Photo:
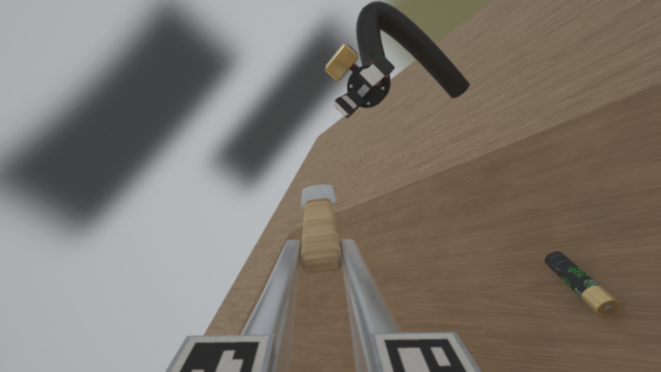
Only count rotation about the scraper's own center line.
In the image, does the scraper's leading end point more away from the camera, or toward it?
away

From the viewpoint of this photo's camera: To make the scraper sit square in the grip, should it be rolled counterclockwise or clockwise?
clockwise

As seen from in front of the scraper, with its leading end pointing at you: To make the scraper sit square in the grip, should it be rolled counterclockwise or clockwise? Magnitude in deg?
counterclockwise, 6°
